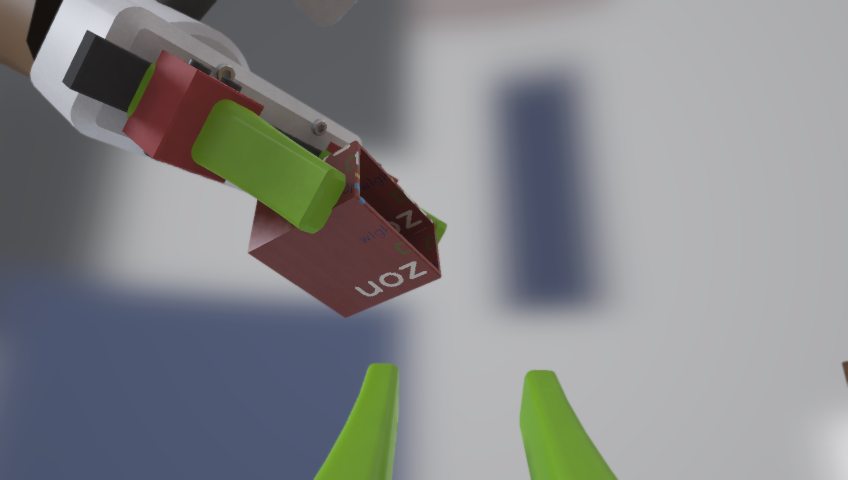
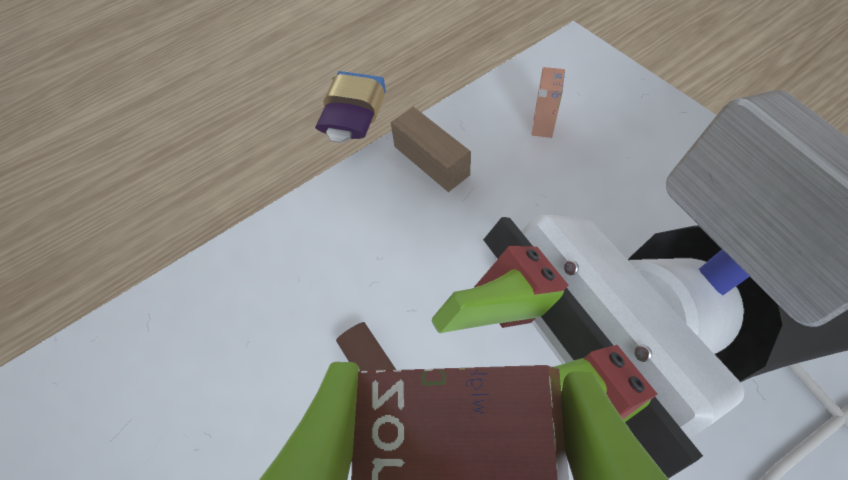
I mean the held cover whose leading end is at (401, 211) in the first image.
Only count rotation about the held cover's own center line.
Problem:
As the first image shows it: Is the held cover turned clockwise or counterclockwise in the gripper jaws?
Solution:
clockwise

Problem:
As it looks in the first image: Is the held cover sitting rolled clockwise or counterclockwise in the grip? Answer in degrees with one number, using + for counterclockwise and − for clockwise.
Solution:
-19.6

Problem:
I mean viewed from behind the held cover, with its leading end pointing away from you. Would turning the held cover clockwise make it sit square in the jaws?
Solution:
yes

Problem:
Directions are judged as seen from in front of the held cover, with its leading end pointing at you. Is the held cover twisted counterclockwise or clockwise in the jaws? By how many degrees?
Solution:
clockwise, 19.6°
